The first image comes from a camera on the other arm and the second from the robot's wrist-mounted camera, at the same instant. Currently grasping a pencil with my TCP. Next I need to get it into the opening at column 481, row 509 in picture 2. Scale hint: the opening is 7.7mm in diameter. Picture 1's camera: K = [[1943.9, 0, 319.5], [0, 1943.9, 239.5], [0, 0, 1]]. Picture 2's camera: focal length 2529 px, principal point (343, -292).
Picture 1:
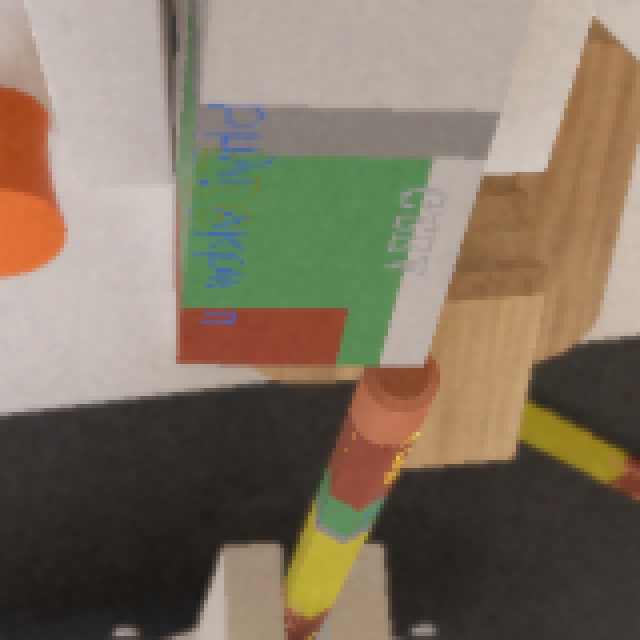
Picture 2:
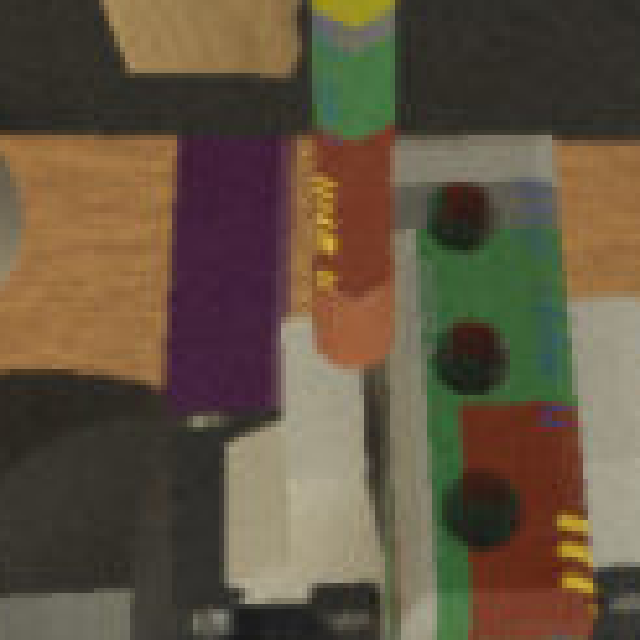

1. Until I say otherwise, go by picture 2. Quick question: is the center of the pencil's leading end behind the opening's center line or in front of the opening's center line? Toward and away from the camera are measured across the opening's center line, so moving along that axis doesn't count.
behind
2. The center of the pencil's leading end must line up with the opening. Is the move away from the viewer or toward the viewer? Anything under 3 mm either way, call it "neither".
toward
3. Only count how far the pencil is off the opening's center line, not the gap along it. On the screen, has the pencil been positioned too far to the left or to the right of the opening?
It has been positioned too far to the left.
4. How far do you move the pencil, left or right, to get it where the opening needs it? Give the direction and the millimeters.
13.2 mm right
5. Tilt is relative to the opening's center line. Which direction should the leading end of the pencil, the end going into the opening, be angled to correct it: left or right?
left
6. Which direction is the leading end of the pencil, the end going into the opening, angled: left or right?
right
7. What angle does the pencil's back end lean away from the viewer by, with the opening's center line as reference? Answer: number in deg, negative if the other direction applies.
10.1
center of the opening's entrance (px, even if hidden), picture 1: (305, 270)
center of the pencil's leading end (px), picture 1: (403, 372)
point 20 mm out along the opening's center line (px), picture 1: (281, 396)
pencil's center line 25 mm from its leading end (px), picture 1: (368, 453)
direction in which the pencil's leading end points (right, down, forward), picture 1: [0.10, -0.40, -0.91]
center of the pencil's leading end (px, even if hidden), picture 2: (354, 338)
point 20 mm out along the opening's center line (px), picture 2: (495, 441)
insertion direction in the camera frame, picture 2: [-0.01, 0.56, 0.83]
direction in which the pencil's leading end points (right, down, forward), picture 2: [0.01, 0.70, 0.71]
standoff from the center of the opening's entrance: 27.7 mm
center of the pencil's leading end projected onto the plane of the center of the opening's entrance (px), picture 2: (349, 441)
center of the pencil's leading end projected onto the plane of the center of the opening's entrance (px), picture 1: (453, 200)
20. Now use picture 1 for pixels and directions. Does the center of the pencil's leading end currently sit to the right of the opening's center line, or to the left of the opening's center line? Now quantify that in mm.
10.0 mm right
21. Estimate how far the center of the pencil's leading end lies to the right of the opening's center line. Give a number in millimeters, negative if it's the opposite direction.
10.0
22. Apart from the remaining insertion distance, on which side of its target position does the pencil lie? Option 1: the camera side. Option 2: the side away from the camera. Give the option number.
2
